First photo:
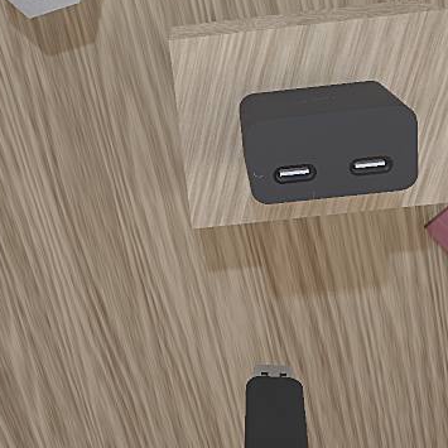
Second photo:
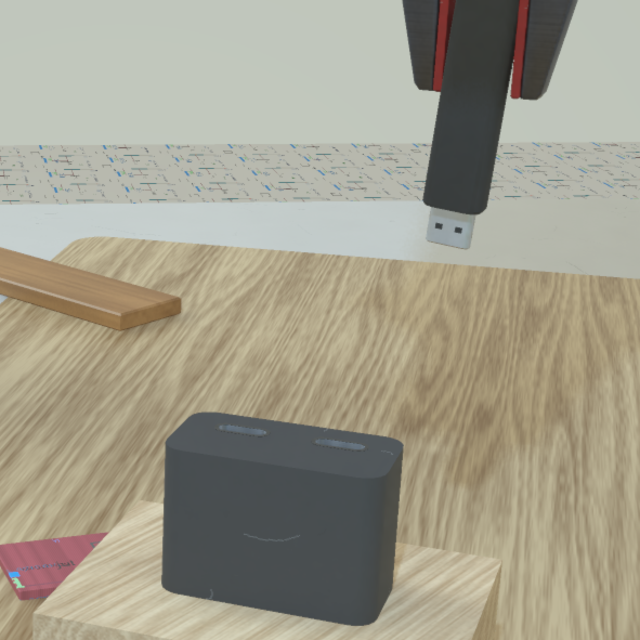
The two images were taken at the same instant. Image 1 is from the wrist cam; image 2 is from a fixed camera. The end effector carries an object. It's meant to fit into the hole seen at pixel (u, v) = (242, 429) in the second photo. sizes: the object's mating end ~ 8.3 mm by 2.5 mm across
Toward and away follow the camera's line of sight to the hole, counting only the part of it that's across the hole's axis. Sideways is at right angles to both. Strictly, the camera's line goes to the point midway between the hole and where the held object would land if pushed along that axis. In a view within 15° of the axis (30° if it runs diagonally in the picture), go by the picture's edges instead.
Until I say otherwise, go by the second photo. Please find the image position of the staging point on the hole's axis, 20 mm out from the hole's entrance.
(247, 321)

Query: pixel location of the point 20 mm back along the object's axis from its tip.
(466, 136)

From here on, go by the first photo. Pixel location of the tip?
(273, 369)

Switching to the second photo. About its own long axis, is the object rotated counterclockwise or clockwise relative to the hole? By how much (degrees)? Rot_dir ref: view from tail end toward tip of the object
clockwise, 6.4°

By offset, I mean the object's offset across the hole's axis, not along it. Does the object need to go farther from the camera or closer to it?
Closer to the camera, by 24.3 mm.

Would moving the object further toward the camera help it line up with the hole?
Yes

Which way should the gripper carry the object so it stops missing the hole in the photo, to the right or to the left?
It should carry it to the left.

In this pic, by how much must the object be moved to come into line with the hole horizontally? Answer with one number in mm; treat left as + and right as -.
+34.2 mm

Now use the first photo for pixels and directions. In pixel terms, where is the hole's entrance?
(371, 165)

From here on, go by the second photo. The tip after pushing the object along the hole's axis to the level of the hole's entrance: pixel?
(434, 397)

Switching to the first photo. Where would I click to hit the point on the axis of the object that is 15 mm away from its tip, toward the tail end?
(275, 419)

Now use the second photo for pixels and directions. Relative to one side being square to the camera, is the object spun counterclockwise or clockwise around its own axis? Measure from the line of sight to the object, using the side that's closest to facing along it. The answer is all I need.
clockwise

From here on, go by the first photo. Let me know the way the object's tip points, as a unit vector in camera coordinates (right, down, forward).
[0.08, -0.31, 0.95]

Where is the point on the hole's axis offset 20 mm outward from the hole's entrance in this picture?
(394, 198)

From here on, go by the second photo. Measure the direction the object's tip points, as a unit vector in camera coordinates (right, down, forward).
[-0.10, 0.93, 0.35]

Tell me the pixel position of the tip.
(447, 244)

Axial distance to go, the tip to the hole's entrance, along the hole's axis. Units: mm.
29.4 mm

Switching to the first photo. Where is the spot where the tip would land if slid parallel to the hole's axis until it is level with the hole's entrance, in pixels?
(260, 296)

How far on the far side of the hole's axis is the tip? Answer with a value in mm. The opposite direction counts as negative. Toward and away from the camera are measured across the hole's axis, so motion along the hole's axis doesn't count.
22.3
